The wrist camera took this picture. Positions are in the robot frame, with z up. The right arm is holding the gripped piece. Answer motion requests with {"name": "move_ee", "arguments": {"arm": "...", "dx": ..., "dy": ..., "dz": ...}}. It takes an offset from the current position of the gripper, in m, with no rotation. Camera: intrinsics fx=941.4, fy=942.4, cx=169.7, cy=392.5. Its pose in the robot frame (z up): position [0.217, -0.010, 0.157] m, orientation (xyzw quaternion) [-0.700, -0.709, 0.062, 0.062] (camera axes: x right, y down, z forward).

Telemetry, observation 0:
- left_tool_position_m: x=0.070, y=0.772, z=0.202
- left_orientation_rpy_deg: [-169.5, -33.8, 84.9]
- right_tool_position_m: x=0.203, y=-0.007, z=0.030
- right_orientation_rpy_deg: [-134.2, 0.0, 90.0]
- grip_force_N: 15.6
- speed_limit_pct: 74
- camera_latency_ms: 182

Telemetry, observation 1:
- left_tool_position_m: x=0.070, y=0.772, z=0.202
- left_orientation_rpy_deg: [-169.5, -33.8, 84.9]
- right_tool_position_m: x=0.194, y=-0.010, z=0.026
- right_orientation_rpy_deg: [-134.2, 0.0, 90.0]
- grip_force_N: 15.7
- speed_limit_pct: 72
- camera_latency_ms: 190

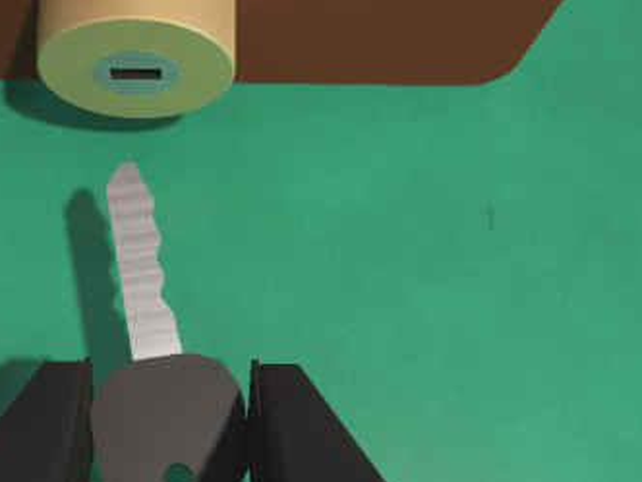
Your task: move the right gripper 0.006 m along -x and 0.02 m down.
{"name": "move_ee", "arguments": {"arm": "right", "dx": -0.006, "dy": 0.000, "dz": -0.020}}
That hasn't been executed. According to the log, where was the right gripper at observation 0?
x=0.203, y=-0.007, z=0.030
